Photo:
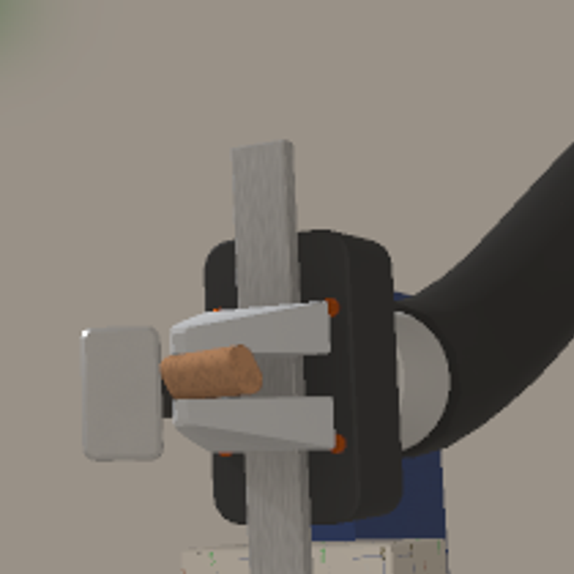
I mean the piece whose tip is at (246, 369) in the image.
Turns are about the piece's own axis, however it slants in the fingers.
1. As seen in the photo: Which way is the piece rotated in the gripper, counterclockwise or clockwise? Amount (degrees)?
25° counterclockwise
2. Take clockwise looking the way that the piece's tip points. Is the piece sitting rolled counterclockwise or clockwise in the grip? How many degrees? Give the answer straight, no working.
25° clockwise
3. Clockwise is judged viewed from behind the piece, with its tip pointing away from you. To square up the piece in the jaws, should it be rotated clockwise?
no
